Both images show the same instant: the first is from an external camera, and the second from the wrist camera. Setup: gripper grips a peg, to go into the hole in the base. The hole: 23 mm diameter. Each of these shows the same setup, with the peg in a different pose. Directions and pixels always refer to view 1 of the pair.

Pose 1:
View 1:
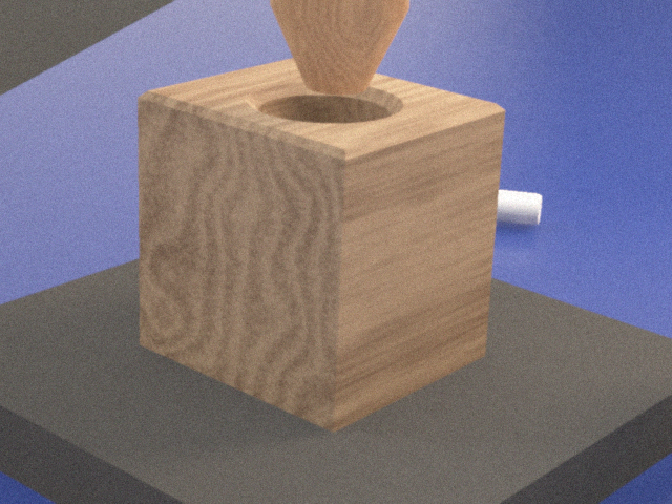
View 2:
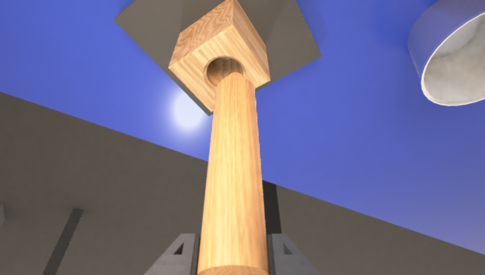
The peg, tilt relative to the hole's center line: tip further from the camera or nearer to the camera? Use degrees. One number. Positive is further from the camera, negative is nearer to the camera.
0.0
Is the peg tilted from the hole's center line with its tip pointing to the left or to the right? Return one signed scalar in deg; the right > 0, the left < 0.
0.0
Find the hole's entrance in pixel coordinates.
(325, 101)
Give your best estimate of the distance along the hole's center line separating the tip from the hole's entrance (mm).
4.4 mm

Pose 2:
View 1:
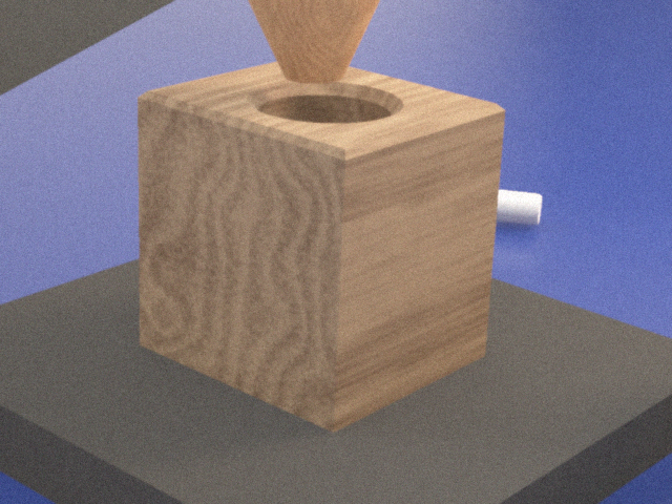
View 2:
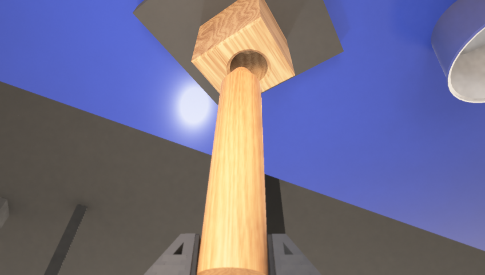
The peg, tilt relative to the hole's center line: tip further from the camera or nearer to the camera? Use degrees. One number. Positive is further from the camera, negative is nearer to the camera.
-1.0
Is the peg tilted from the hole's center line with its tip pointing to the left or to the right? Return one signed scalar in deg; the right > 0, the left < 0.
2.0
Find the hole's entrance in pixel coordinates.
(325, 101)
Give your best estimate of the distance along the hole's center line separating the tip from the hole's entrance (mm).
3.2 mm

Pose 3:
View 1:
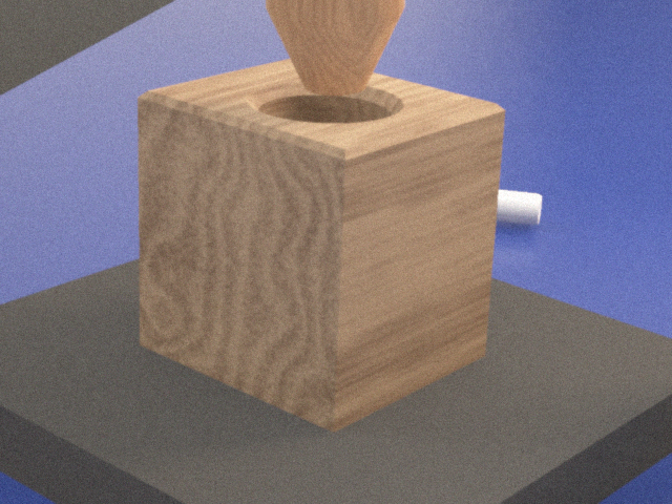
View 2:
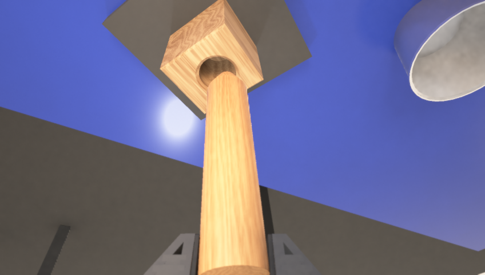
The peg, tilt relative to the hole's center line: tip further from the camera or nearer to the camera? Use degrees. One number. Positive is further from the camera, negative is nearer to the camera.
0.6
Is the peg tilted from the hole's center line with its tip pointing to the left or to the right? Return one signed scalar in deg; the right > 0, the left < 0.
2.1
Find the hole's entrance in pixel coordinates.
(325, 101)
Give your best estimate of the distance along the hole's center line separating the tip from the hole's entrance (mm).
4.0 mm

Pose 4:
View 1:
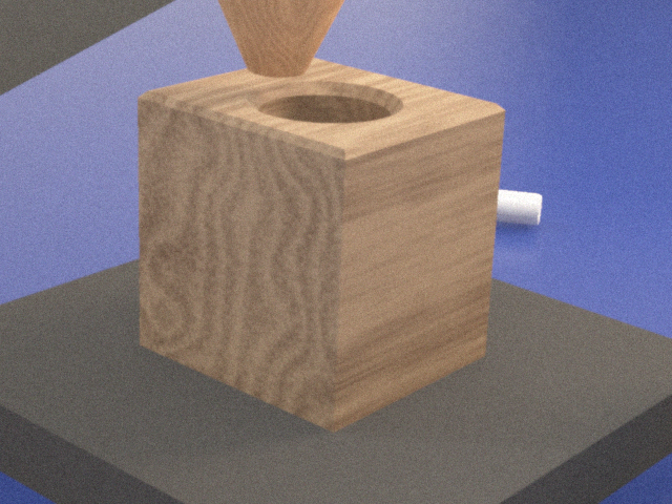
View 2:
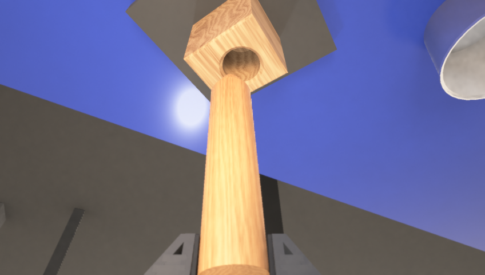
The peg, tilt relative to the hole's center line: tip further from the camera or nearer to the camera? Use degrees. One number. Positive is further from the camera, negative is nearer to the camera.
1.4
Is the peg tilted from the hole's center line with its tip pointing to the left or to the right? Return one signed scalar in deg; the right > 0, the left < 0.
-1.1
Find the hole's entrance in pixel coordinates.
(325, 101)
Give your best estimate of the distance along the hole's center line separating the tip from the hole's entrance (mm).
4.1 mm
